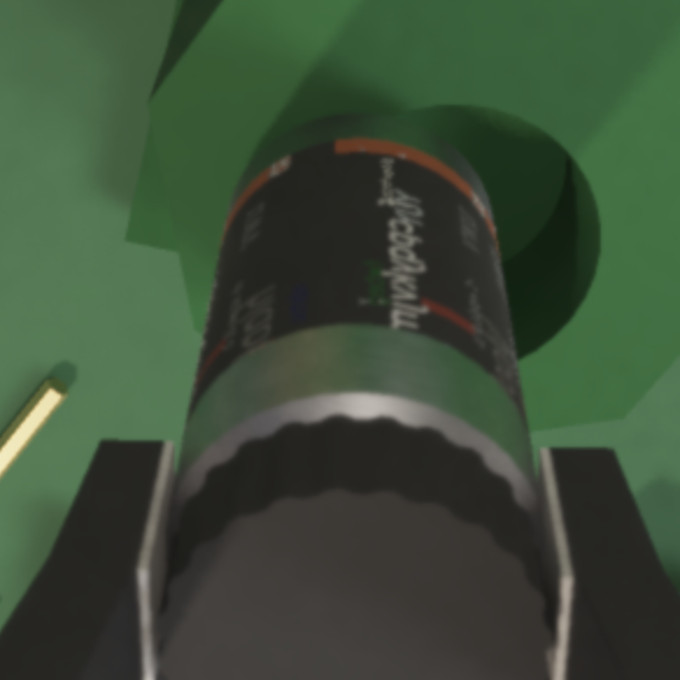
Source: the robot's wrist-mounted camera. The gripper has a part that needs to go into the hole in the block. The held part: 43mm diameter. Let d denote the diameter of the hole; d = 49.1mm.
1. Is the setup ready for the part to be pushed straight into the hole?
No. Tilt the part's tail end 2° to the right and 4° nearer to the camera, pivoting on its leading end. Move the part 1.46 cm to the right and 0.57 cm further from the camera. Then guide it straight in.
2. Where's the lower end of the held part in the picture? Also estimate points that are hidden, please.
[359, 228]
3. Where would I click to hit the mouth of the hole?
[451, 244]
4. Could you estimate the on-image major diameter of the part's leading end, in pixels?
240
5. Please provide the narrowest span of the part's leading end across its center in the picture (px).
210
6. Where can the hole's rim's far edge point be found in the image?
[467, 375]
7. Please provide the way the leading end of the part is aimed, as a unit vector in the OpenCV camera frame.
[0.01, -0.35, 0.94]
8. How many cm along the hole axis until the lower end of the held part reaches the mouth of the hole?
0.16 cm
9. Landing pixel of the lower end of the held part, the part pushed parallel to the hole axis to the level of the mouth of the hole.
[359, 224]
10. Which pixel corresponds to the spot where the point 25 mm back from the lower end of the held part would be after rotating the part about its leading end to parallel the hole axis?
[363, 303]
